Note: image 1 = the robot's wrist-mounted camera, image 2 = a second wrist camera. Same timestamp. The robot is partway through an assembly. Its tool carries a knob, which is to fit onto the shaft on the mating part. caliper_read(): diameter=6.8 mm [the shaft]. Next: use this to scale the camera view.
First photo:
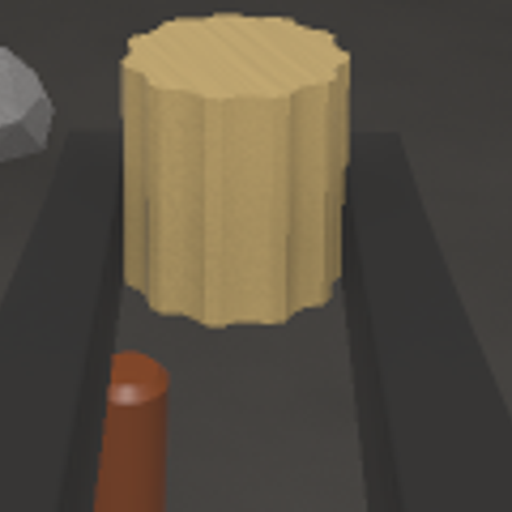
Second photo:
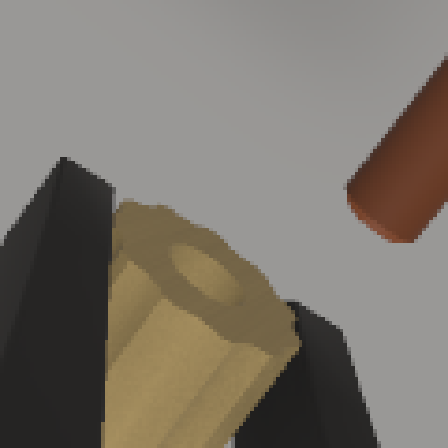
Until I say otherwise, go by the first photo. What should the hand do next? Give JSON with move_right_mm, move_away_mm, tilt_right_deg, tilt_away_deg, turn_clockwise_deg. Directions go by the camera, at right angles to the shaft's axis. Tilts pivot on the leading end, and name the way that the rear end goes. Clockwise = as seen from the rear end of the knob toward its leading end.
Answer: {"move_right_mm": -8.3, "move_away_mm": 1.6, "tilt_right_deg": 1, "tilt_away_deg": -1, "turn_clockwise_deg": 0}
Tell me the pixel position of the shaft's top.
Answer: [128, 369]
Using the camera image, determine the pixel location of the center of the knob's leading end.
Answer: [233, 267]
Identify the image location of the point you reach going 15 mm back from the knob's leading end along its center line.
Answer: [235, 93]
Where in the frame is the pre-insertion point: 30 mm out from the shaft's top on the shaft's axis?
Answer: [135, 30]
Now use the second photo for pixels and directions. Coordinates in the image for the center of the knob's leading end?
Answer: [207, 274]
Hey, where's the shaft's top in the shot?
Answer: [373, 221]
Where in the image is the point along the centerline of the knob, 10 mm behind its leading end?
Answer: [134, 372]
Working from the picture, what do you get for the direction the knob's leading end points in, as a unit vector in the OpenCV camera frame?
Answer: [0.56, -0.81, -0.19]
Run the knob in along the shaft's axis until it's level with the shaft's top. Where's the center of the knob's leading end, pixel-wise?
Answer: [287, 169]
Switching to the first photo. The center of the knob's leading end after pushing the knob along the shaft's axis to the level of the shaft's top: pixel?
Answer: [229, 382]
